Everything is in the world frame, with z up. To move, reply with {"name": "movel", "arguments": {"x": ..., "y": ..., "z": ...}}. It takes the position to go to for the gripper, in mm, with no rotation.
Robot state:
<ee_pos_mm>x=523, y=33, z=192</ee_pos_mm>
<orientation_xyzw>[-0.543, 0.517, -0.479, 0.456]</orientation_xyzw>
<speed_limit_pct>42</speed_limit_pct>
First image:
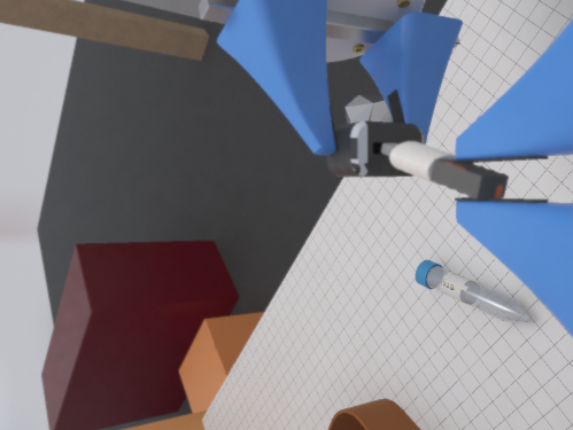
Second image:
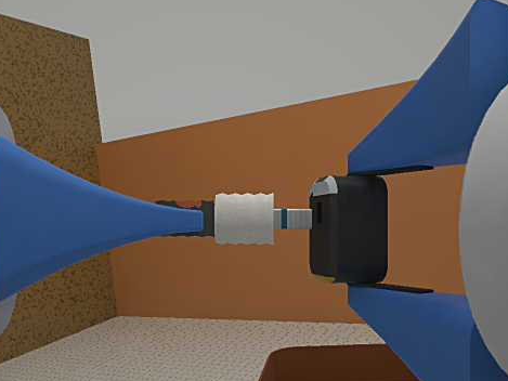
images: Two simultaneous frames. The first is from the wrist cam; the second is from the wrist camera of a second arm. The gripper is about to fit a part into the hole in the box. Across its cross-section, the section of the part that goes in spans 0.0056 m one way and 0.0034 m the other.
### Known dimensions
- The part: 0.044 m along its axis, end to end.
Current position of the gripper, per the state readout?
x=523, y=33, z=192

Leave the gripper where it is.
{"name": "movel", "arguments": {"x": 523, "y": 33, "z": 192}}
